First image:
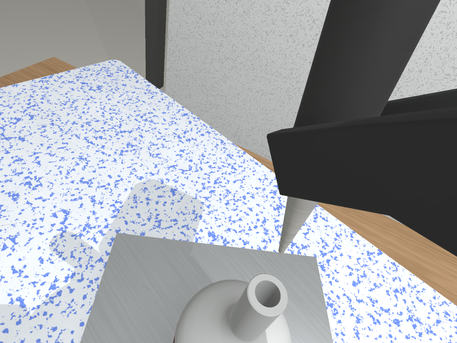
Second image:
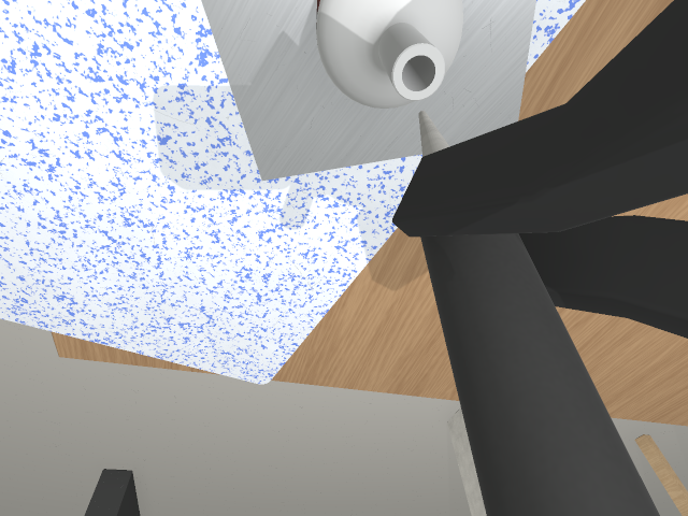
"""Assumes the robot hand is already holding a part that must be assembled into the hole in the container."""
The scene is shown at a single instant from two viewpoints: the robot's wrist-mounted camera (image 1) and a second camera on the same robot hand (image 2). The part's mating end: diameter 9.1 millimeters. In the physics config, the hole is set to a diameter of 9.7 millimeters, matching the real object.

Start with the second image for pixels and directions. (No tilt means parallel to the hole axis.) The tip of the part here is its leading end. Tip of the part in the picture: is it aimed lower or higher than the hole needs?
higher
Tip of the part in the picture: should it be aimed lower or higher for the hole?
lower
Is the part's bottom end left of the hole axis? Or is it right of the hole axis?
left
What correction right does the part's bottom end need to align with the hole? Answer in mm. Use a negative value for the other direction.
3.5
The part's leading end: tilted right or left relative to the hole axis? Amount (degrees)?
1° right
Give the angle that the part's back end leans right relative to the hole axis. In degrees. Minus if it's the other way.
-1
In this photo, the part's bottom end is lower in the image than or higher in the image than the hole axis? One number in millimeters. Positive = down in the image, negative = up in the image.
3.0
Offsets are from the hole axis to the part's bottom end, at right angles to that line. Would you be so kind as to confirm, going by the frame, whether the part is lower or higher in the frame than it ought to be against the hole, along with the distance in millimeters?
Lower, 3.0 mm
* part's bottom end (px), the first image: (281, 251)
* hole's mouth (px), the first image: (267, 293)
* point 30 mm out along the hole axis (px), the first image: (297, 254)
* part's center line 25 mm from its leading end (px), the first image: (302, 198)
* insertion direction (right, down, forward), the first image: [-0.19, 0.68, 0.71]
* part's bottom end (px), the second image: (422, 114)
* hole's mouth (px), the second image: (418, 73)
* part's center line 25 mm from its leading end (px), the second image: (443, 172)
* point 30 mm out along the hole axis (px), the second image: (445, 110)
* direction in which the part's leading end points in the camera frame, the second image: [-0.02, -0.73, 0.68]
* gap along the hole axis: 23.8 mm
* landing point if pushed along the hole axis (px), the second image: (405, 84)
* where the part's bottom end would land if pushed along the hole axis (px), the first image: (260, 282)
